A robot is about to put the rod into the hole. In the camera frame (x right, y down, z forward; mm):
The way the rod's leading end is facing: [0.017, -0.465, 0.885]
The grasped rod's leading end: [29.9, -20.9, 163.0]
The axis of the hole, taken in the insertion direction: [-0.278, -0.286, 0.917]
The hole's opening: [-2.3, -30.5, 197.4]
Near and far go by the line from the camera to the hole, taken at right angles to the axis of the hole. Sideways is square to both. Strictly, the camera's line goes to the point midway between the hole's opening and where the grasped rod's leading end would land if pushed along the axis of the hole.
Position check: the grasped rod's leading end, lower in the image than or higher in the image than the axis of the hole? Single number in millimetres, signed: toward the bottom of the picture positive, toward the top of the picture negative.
-9.8
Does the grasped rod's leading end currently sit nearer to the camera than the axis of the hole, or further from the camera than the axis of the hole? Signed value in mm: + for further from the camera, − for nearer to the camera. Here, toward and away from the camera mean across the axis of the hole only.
18.6
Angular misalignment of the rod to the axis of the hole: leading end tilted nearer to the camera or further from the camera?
further
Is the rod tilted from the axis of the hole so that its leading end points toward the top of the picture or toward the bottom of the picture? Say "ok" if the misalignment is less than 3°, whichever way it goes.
up
